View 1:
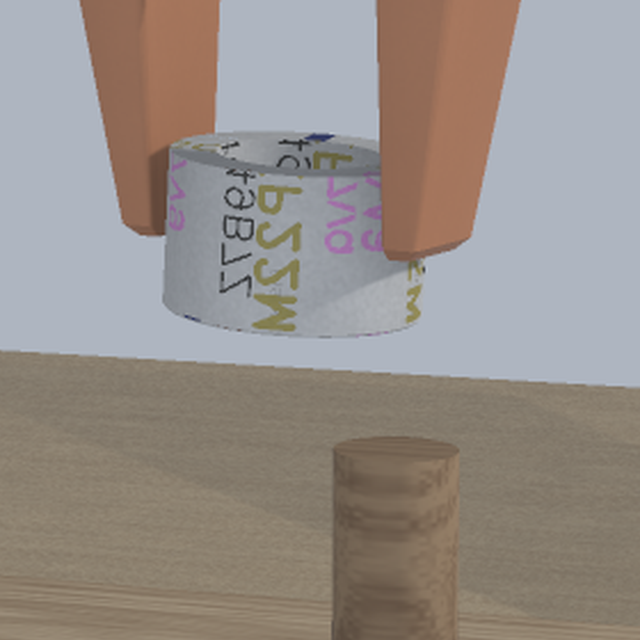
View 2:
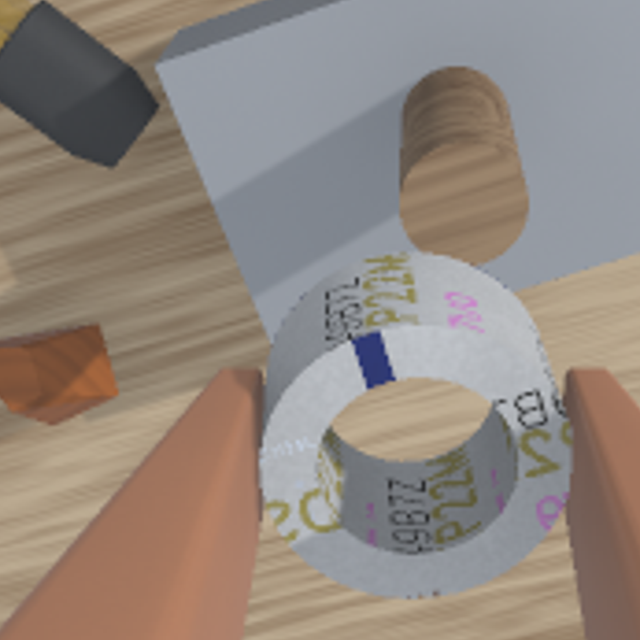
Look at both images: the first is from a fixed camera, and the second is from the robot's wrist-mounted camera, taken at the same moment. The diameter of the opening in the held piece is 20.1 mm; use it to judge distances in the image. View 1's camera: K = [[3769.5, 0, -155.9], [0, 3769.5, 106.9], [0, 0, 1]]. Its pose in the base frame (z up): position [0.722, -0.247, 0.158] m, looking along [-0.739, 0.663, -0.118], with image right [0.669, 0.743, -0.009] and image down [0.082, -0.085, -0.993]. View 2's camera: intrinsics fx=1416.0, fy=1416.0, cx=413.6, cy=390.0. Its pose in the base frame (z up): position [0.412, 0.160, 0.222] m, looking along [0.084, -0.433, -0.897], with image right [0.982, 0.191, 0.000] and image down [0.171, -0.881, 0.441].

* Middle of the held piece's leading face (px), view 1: (291, 309)
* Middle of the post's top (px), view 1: (396, 449)
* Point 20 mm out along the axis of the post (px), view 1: (397, 288)
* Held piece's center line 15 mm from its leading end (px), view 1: (298, 187)
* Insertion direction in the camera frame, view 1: [0.01, 0.99, 0.12]
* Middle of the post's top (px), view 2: (463, 206)
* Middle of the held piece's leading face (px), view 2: (407, 382)
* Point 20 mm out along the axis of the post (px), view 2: (469, 267)
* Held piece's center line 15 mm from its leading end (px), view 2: (415, 448)
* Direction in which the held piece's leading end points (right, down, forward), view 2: [-0.06, -0.45, 0.89]
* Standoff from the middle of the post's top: 0.019 m
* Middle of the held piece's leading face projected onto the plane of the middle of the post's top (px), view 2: (407, 315)
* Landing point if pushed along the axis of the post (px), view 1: (290, 462)
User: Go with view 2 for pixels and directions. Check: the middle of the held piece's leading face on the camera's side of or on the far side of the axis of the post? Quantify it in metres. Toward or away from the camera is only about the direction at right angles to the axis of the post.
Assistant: Far side, 0.014 m
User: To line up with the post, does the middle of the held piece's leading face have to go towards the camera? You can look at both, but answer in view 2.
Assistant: Yes
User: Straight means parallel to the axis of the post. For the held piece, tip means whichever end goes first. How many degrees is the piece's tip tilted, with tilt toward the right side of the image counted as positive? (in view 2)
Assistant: -3°
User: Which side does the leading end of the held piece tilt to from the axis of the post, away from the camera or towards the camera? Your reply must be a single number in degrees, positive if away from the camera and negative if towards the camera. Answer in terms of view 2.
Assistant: -1
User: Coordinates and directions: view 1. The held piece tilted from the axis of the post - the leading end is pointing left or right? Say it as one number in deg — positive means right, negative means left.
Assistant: -3
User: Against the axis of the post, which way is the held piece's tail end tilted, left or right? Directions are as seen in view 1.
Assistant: Right
